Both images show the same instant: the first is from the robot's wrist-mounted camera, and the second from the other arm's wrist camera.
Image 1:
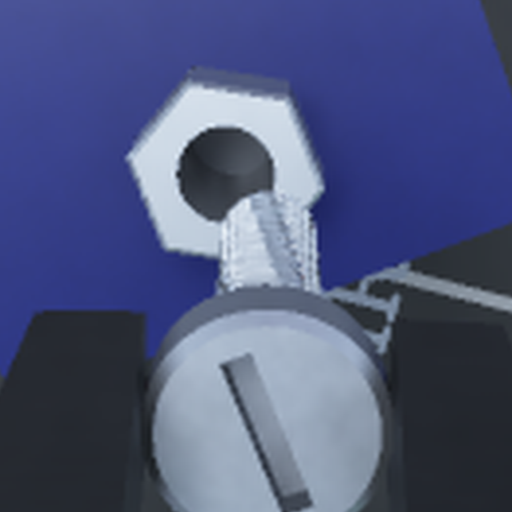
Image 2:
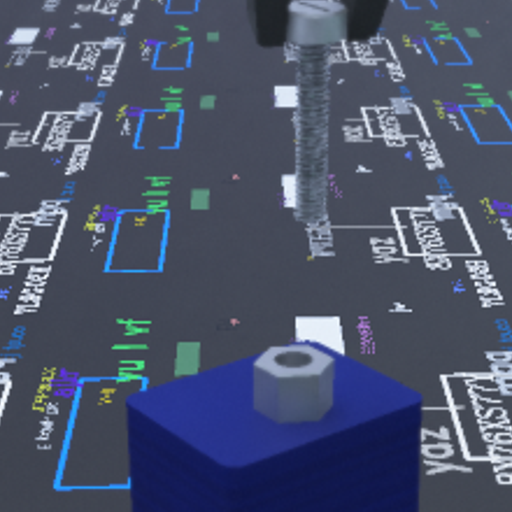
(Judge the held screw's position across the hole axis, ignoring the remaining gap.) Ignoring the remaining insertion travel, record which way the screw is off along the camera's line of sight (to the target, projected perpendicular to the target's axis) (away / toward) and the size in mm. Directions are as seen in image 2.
Away, 1.6 mm
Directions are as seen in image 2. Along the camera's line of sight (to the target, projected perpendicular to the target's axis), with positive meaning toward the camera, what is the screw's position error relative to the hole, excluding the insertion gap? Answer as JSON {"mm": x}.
{"mm": -1.6}
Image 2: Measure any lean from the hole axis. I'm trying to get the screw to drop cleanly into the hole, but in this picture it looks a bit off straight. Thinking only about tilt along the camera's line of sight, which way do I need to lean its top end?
Away from the camera
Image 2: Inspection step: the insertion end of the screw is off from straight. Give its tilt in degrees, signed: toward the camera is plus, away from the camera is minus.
-2°
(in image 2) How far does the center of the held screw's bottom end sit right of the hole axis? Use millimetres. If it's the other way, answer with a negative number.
3.1
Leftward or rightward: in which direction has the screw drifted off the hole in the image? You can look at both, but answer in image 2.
Rightward
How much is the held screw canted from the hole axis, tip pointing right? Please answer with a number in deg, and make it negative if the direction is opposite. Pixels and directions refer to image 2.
-1
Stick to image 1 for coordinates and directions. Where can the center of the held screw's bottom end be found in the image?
[269, 236]
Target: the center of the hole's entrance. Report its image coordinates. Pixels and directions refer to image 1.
[225, 175]
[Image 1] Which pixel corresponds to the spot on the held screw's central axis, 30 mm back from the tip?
[267, 378]
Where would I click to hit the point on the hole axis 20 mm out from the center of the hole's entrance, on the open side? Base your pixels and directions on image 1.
[217, 224]
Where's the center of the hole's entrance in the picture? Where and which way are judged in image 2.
[293, 359]
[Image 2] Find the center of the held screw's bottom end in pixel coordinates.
[310, 217]
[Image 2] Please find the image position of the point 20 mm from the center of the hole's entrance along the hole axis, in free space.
[293, 259]
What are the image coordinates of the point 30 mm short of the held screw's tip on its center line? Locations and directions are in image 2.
[313, 56]
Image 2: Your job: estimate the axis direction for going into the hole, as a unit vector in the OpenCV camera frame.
[0.01, 0.93, 0.38]
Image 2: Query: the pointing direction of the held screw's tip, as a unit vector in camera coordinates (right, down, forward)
[0.00, 0.91, 0.42]
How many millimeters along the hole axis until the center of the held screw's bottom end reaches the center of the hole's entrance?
27.6 mm
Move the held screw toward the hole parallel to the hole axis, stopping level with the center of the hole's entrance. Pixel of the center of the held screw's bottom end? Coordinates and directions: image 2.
[310, 355]
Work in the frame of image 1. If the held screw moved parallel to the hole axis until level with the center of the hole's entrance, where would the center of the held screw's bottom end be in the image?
[271, 166]
